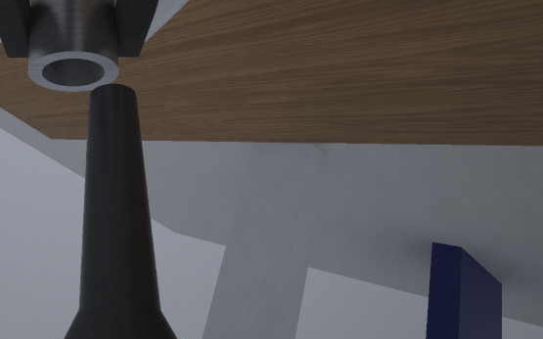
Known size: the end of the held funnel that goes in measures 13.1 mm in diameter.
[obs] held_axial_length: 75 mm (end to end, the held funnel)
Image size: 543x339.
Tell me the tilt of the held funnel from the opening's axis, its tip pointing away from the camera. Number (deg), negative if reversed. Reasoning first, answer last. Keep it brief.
If it were straight, the held funnel would be seen about 67° from end-on
It's seen about 56° from end-on
Its rear end leans 67 - 56 = 11° towards the camera, so its tip points away from the camera
So: +11
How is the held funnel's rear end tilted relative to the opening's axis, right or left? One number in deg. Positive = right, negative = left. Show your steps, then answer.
Tip at (112, 97)
30 mm back along its center line: (117, 238)
If it were straight, that would be at (120, 244)
The difference has a component of 4.1 px left
At about 5.49 px/mm, that's 4.1 / 5.49 = 0.7 mm
Its rear end leans asin(0.7 / 30) = 1° that way, so its tip points right
So: -1
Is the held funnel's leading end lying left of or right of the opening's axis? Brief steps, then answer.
Tip at (112, 97), opening at (73, 73)
Gap along the axis ≈ 6.8 mm
Pushed straight in, it lands at (111, 70)
Its miss has a component of 37.9 px right
Scale that way ≈ 4.35 px/mm
Offset = 37.9 / 4.35 = 8.7 mm
So: Right
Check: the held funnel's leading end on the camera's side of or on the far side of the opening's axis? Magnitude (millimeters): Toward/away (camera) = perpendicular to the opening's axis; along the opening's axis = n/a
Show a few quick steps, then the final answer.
Tip at (112, 97), opening at (73, 73)
Gap along the axis ≈ 6.8 mm
Pushed straight in, it lands at (111, 70)
Its miss has a component of 2.3 px towards the camera
Scale that way ≈ 1.94 px/mm
Offset = 2.3 / 1.94 = 1.2 mm
So: 1.2 mm to the camera's side
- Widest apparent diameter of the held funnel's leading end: 47 px
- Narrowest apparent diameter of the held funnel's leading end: 27 px
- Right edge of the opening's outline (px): (104, 72)
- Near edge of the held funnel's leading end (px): (113, 83)
